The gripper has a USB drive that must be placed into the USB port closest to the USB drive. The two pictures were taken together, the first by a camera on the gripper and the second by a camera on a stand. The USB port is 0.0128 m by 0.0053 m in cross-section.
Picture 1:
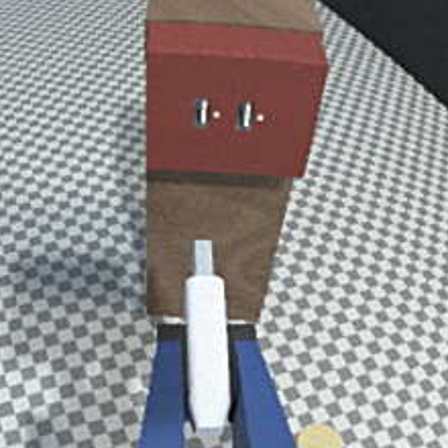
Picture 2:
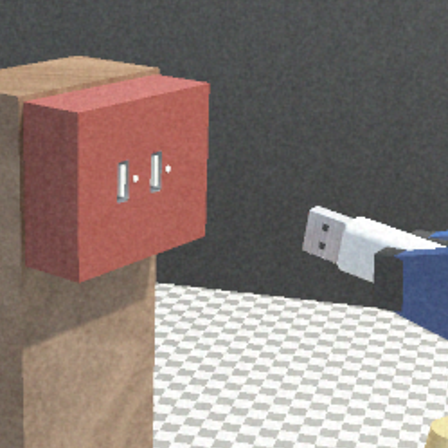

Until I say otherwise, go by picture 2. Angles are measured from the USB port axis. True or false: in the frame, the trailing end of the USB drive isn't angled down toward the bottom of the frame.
False

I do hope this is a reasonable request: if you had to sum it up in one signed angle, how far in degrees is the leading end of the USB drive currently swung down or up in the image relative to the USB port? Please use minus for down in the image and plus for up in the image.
+6°

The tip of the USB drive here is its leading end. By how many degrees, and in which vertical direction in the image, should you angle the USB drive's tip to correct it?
6° down

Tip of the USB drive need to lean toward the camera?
No
